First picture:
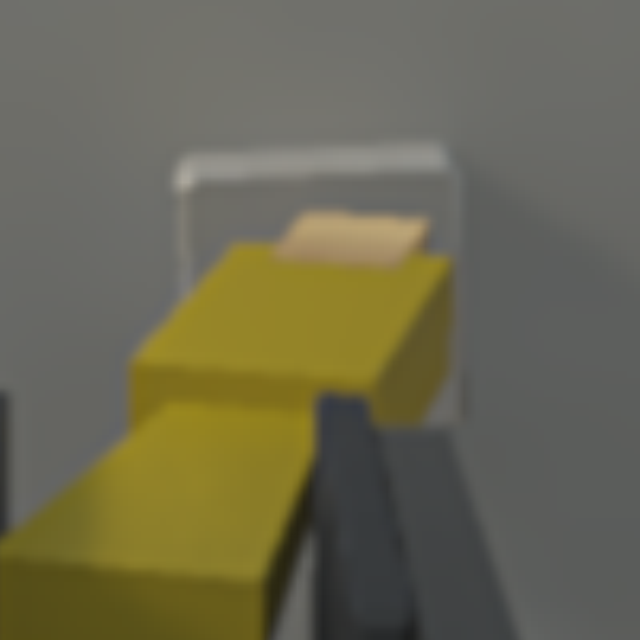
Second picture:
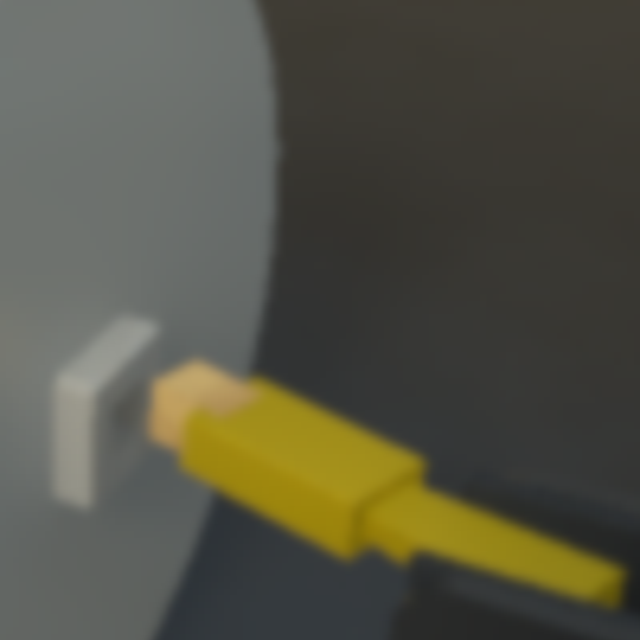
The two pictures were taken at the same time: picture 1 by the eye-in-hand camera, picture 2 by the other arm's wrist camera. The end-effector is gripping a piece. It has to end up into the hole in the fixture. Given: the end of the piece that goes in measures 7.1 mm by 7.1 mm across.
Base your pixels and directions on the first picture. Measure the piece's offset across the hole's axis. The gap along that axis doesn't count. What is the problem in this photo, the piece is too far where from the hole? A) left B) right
B

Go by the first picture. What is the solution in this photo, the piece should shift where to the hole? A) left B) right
A

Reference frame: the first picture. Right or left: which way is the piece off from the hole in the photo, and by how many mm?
Right, 3 mm

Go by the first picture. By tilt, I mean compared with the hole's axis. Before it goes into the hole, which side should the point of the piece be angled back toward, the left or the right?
It should be angled back toward the left.

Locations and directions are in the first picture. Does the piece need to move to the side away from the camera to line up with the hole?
Yes

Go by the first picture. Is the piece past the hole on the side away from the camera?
No

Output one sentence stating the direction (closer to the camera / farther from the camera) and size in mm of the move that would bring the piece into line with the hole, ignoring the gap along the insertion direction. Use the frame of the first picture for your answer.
Move it 2 mm farther from the camera.
